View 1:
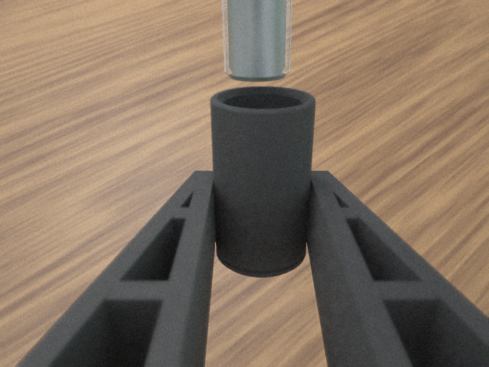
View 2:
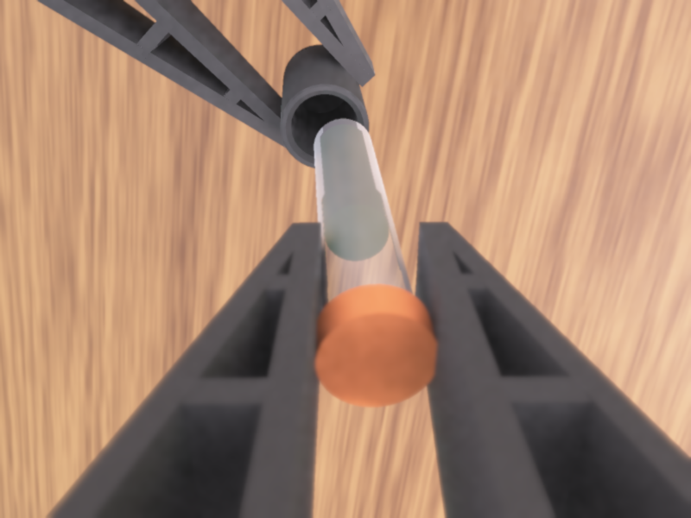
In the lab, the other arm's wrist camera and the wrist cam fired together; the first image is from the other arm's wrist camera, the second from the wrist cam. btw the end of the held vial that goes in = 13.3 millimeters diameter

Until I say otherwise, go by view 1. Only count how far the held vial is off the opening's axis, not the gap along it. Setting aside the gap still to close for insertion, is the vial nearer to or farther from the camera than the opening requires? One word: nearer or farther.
farther
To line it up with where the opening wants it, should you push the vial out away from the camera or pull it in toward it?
Pull in
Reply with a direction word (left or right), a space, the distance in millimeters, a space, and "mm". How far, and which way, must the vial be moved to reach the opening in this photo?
right 1.2 mm
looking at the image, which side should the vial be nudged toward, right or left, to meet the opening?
right
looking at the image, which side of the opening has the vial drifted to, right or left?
left
